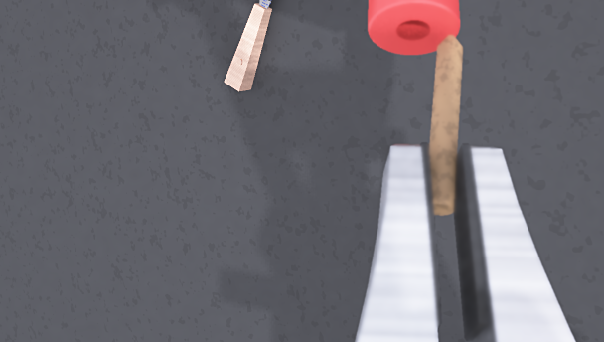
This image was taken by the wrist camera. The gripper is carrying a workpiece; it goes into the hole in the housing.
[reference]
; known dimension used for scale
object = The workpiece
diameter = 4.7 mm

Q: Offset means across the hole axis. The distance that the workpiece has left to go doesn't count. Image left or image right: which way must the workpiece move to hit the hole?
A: Image left
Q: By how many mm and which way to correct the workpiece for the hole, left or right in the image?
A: 7 mm left
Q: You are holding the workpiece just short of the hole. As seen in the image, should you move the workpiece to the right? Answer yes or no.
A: No
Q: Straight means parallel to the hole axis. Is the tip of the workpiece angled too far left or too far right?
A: Too far right
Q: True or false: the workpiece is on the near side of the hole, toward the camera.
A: False
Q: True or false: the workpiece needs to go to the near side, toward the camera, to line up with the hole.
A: True
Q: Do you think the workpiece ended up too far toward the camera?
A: No
